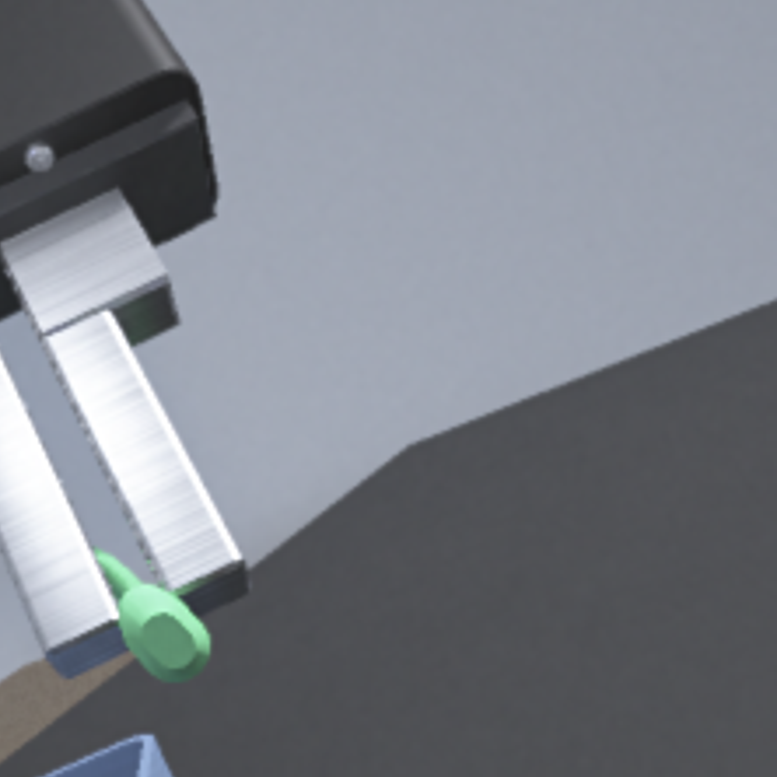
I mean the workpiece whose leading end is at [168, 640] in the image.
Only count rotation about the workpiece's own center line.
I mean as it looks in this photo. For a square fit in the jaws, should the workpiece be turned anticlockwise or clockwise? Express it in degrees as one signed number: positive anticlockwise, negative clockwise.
-16.6

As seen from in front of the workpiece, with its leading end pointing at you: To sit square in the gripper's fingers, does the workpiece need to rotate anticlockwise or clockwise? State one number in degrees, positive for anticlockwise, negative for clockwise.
-16.6

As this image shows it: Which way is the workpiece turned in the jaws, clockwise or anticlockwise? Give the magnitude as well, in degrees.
16.6° anticlockwise
